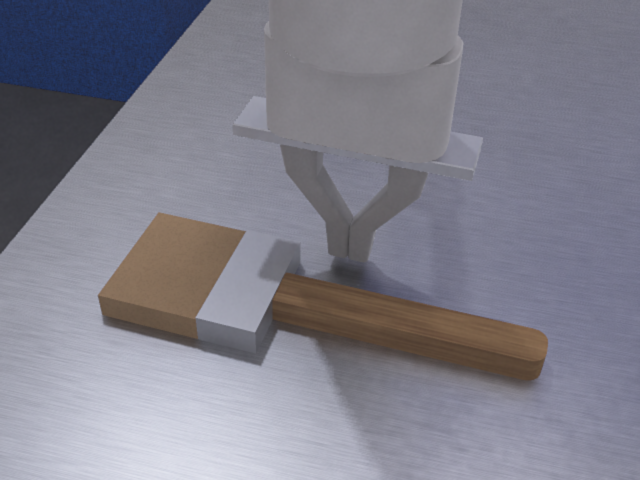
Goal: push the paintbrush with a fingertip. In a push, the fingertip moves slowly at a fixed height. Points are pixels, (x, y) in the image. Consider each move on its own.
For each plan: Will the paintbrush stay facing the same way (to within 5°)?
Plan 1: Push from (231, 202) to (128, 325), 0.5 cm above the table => No
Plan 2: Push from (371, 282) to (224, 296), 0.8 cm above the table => Yes
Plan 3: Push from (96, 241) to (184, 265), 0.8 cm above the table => Yes
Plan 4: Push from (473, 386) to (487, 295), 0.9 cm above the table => No
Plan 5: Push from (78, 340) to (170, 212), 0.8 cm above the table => No
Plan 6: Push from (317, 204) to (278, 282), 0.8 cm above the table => Yes
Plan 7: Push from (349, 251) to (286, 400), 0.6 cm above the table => No
